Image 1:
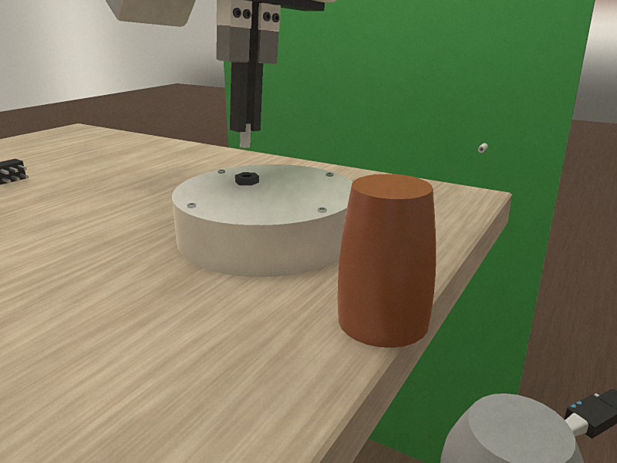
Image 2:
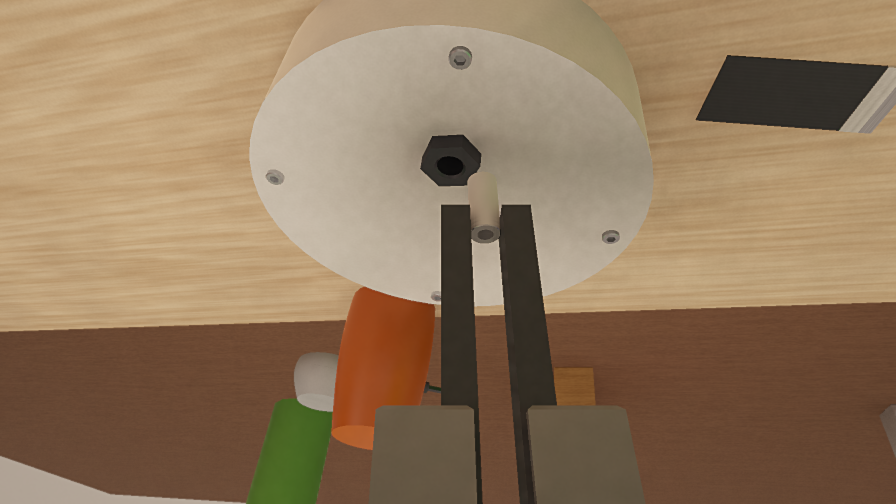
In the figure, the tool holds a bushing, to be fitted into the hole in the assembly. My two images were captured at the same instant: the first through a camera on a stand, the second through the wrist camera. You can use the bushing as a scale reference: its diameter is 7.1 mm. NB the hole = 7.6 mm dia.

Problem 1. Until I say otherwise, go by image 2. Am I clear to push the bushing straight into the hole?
Not yet. Swing the bushing's back end 6° to the left, pivoting on its tip. Move the bushing 8.8 mm to the left and 12.9 mm further from the camera. Then push it straight in.
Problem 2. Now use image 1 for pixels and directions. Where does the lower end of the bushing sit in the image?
(244, 146)
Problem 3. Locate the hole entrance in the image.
(246, 175)
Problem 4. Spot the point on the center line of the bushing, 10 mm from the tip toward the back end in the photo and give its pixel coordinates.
(245, 132)
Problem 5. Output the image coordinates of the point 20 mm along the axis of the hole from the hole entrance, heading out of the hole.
(245, 147)
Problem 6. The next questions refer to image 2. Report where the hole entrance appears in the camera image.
(449, 167)
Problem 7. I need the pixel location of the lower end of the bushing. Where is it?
(482, 181)
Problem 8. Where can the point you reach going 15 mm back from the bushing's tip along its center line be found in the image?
(485, 229)
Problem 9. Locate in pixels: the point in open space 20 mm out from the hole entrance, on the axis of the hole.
(442, 221)
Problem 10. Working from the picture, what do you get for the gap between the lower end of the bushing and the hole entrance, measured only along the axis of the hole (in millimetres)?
16.6 mm
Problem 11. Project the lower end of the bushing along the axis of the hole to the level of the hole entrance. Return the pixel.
(485, 136)
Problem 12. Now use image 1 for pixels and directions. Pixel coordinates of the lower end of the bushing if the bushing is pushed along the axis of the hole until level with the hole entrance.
(246, 169)
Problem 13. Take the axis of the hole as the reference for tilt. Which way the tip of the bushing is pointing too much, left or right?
It points too much to the left.
